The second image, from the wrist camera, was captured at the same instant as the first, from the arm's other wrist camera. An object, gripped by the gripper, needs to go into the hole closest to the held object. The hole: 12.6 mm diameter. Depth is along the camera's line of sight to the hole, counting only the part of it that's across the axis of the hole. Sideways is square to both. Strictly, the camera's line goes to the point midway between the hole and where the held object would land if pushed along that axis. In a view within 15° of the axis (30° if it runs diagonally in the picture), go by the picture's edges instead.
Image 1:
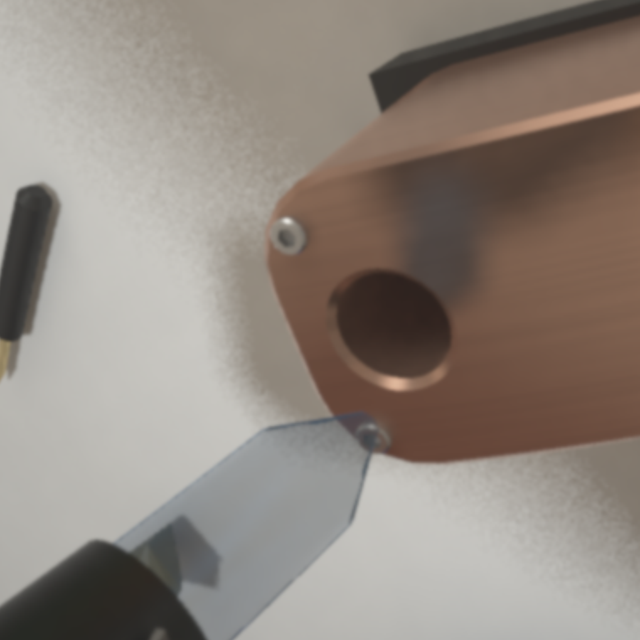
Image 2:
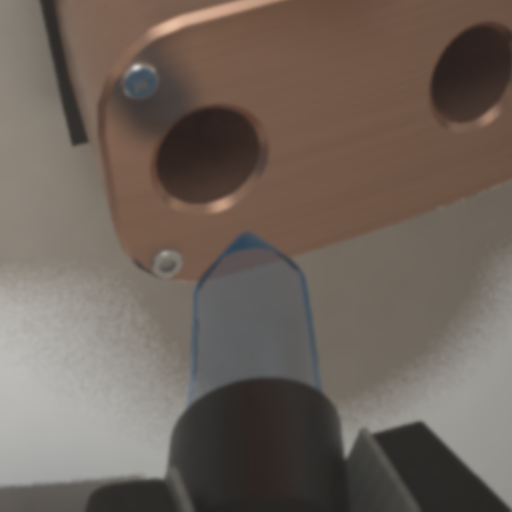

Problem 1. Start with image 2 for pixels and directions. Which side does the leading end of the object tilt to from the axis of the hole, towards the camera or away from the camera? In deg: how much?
8.6° away
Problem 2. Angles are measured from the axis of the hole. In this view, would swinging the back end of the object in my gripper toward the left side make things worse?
Yes
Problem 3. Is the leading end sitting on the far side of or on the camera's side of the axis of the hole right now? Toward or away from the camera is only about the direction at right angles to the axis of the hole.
far side
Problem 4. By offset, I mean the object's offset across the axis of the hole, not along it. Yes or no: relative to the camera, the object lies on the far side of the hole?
Yes
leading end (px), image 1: (366, 424)
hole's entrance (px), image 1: (390, 331)
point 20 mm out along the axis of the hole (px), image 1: (315, 443)
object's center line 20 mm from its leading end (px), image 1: (224, 548)
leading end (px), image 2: (246, 242)
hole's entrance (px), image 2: (210, 160)
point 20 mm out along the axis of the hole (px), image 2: (262, 260)
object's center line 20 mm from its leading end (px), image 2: (253, 366)
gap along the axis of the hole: 0.0122 m
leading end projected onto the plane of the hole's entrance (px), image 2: (217, 184)
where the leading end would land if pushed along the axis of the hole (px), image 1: (406, 358)
